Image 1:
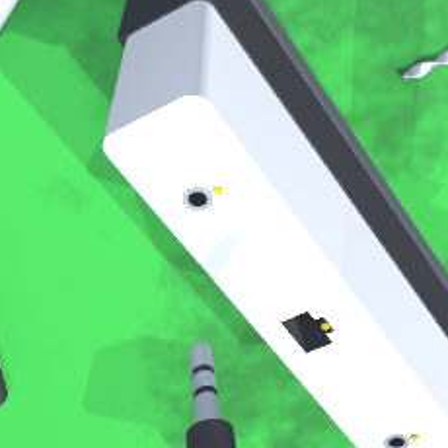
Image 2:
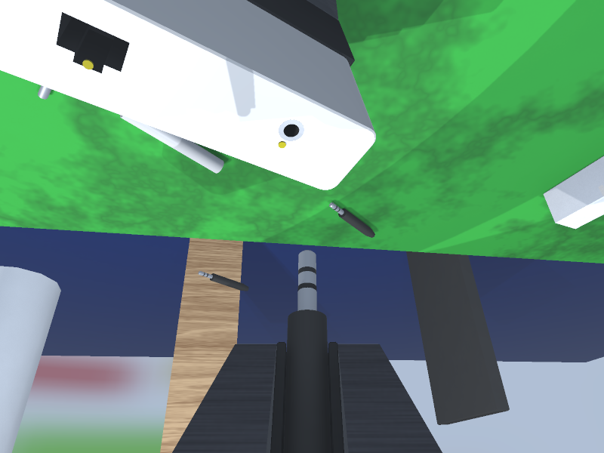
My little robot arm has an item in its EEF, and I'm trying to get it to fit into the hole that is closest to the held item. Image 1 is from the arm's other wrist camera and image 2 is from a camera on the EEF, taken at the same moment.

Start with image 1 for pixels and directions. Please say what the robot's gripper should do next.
Swing the item's tail end 8° left, pivoting on its tip. Shift the item 1.7 mm left and 2.4 mm to the far side. Then guide it straight in.
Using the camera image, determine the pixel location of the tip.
[200, 348]
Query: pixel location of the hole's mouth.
[197, 199]
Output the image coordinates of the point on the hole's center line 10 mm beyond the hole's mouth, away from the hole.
[195, 235]
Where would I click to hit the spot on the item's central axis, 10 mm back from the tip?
[206, 407]
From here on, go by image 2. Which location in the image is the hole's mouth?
[291, 130]
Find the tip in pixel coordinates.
[307, 253]
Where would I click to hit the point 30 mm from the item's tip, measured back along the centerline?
[307, 414]
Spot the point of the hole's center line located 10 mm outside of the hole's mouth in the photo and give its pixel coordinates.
[295, 156]
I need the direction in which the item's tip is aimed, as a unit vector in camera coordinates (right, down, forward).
[0.00, -0.79, 0.61]
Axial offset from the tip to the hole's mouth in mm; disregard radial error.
36.5 mm
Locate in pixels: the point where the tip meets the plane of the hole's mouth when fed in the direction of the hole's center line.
[289, 140]
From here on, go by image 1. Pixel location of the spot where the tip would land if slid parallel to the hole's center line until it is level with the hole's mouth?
[206, 190]
